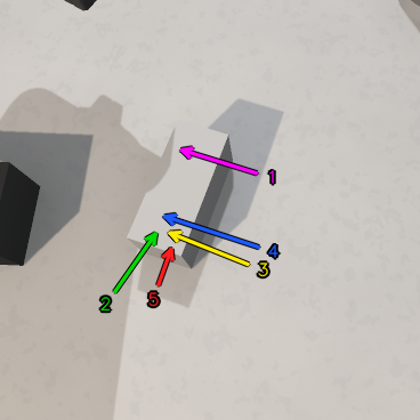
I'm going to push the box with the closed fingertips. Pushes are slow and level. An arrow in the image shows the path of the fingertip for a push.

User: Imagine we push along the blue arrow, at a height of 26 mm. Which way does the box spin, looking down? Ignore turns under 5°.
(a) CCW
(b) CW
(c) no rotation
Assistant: b
